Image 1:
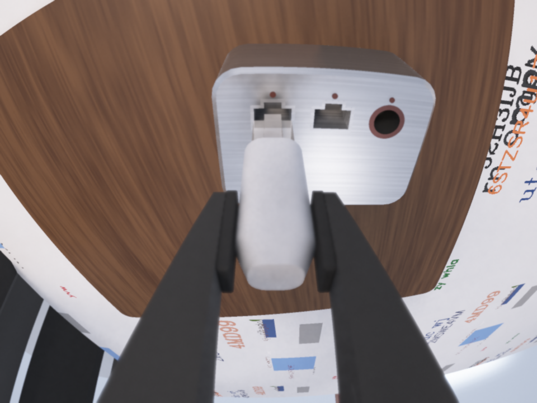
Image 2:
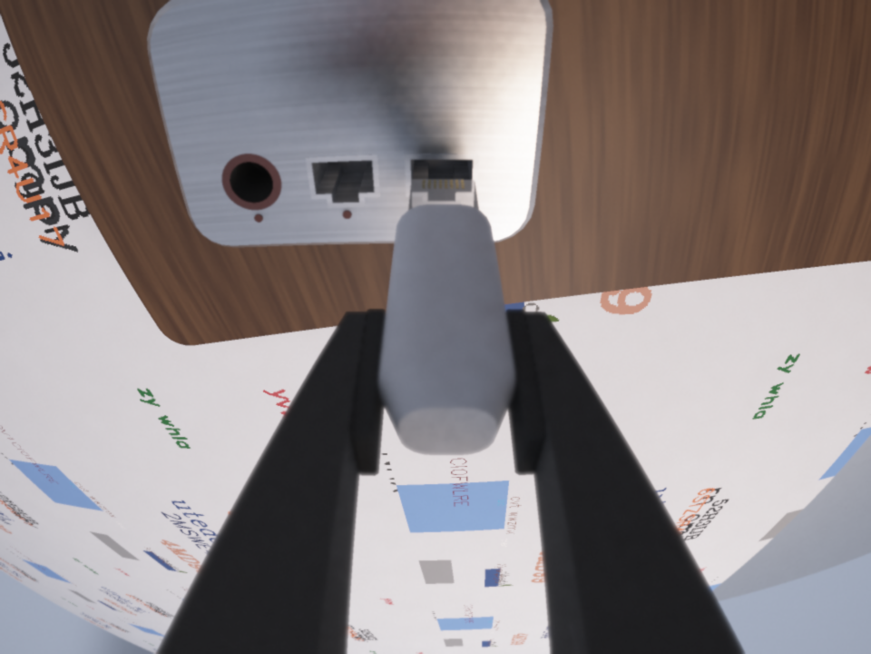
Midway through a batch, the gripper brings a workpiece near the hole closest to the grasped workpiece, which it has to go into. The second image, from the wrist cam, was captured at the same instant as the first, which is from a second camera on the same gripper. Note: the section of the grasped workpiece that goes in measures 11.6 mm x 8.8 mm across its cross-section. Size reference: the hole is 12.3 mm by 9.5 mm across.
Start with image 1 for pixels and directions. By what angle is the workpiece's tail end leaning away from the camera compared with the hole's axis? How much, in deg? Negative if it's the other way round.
0
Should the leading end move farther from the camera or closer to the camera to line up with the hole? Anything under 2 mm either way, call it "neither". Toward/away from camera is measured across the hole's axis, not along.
neither
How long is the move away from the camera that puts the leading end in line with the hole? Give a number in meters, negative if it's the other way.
0.0002
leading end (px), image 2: (442, 194)
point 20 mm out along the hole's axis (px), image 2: (443, 227)
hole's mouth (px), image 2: (441, 175)
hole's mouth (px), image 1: (272, 118)
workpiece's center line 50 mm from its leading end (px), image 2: (447, 412)
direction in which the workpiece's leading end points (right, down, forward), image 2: [0.00, -0.68, 0.73]
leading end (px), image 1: (272, 129)
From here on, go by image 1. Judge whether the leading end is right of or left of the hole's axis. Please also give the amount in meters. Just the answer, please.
left, 0.0001 m
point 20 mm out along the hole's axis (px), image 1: (273, 151)
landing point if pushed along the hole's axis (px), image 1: (272, 117)
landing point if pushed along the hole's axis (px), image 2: (442, 176)
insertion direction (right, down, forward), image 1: [0.00, -0.68, 0.73]
